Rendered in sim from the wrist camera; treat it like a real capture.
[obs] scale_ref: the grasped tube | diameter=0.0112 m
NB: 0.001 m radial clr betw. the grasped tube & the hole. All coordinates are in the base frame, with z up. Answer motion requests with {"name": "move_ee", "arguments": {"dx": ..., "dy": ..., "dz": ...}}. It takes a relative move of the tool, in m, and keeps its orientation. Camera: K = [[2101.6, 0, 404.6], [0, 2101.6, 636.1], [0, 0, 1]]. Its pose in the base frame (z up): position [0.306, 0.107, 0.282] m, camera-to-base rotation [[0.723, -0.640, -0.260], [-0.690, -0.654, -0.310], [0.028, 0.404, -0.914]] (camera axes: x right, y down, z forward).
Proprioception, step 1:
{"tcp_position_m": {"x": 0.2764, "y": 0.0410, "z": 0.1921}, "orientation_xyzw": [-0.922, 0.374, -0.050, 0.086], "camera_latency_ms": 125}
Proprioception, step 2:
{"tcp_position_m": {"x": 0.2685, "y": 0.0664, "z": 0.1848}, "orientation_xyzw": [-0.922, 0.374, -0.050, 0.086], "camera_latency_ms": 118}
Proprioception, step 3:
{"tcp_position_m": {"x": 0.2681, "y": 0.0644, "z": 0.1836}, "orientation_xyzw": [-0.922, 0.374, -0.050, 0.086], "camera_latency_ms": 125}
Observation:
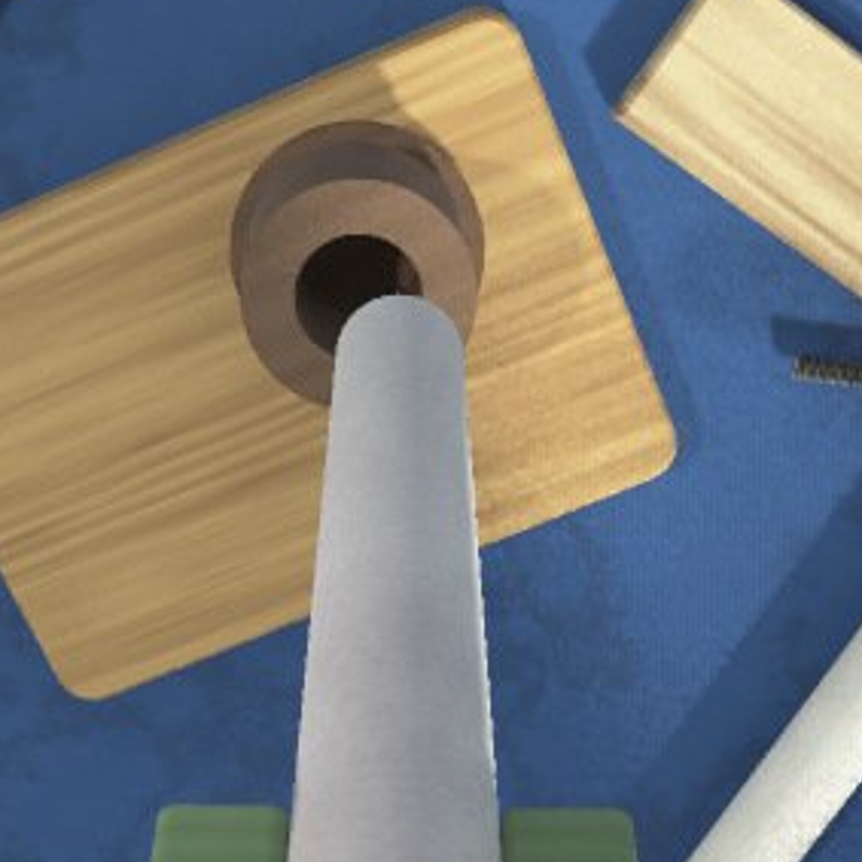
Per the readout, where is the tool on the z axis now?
0.1836 m
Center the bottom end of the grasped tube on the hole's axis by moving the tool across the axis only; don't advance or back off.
{"name": "move_ee", "arguments": {"dx": -0.0043, "dy": 0.0005, "dz": 0.0000}}
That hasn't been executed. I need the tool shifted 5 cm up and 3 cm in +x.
{"name": "move_ee", "arguments": {"dx": 0.0300, "dy": 0.0000, "dz": 0.0500}}
